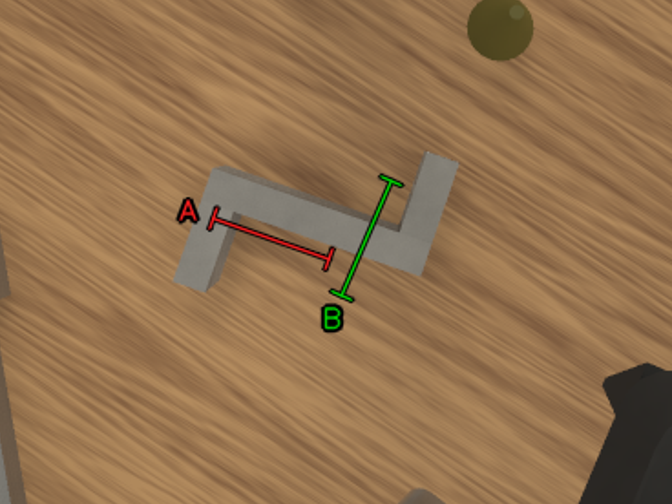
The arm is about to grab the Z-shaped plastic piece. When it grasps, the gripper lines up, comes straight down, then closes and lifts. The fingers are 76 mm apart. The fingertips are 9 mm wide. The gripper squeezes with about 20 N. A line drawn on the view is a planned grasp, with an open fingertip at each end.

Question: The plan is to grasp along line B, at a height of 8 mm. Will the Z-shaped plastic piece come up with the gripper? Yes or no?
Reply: Yes
